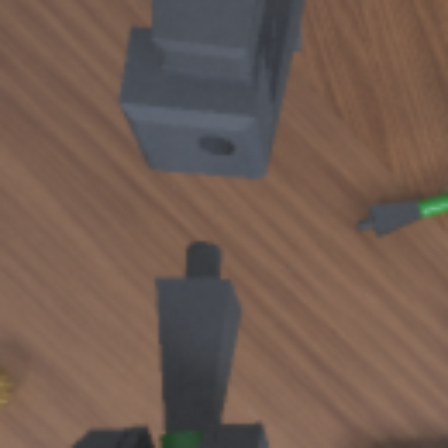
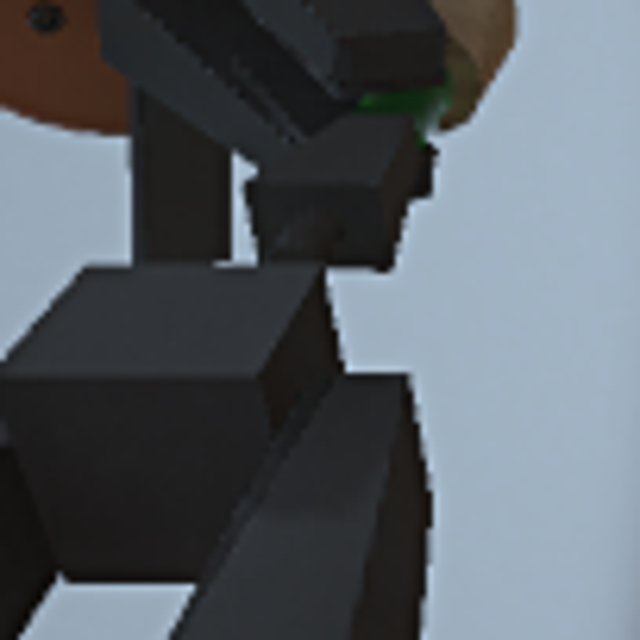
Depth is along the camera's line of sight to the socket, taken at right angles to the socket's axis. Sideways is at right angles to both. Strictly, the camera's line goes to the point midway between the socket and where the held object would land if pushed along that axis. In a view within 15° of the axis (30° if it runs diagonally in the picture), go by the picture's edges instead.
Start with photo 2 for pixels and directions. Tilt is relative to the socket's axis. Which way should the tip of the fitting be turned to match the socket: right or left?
Right
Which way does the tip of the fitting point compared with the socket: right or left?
Left
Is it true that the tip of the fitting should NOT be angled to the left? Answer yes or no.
yes
